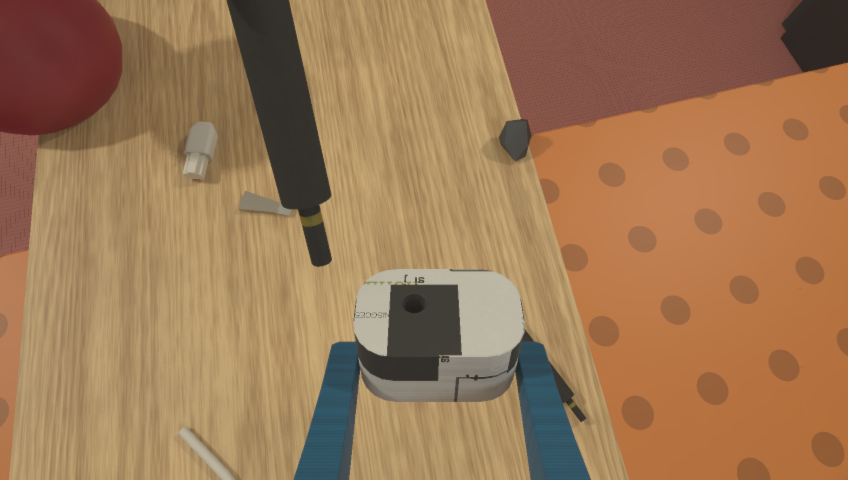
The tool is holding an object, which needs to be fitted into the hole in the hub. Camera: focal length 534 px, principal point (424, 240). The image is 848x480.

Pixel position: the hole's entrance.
(414, 302)
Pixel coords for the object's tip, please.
(321, 261)
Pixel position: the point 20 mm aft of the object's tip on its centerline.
(299, 168)
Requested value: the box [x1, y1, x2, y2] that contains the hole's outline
[402, 293, 426, 312]
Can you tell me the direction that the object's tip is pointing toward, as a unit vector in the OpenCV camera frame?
[0.12, 0.88, 0.45]
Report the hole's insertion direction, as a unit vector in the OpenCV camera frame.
[0.00, 0.70, 0.72]
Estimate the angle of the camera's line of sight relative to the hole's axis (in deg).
38
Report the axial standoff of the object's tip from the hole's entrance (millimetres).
3.9
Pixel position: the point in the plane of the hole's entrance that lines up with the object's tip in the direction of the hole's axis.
(324, 274)
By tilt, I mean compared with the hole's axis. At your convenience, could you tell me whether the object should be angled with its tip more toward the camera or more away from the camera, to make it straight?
Away
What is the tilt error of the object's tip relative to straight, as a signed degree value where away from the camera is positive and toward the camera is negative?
-19°
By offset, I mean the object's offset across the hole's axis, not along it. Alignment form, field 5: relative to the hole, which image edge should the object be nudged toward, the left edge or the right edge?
Right edge
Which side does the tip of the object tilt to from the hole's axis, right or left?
right
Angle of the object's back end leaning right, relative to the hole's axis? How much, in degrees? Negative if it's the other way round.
-4
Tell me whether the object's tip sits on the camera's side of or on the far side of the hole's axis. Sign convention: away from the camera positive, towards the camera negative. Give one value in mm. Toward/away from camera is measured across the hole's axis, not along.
+10.3
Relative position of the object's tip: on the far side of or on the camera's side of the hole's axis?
far side
